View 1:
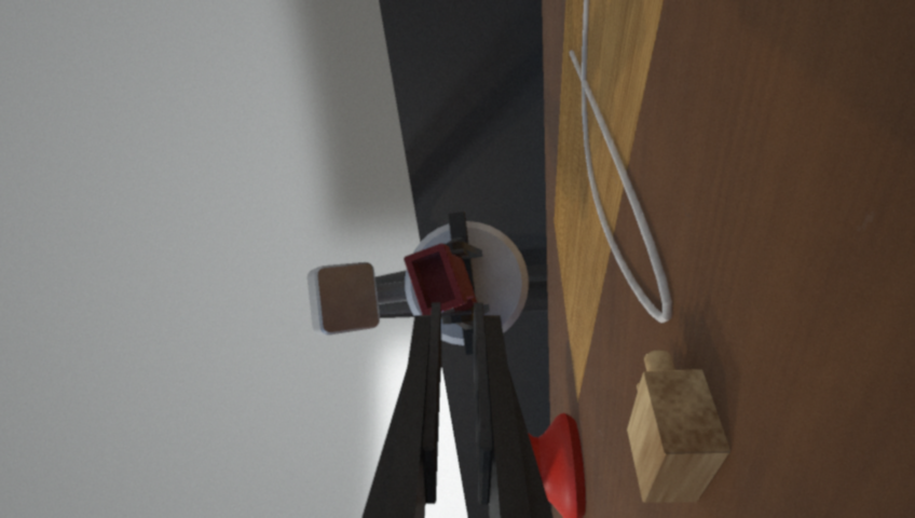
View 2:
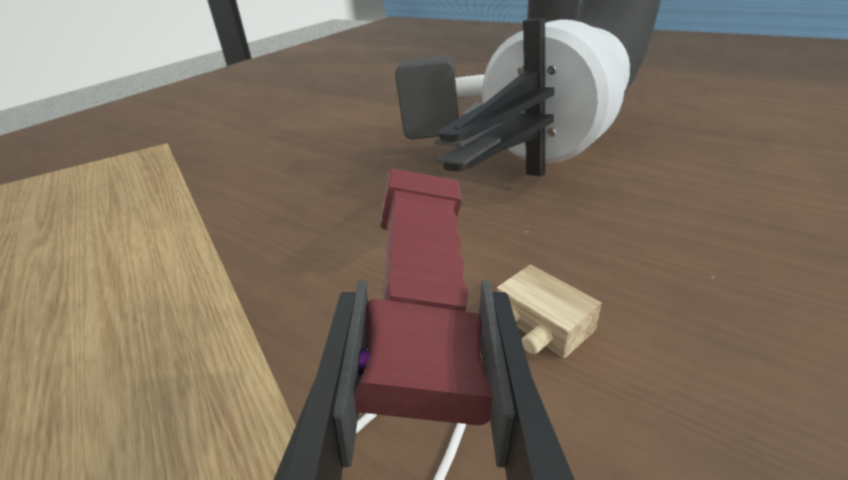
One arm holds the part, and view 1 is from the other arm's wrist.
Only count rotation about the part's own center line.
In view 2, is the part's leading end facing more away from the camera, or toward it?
Away

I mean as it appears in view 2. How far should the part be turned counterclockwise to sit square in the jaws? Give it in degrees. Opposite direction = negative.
12.2
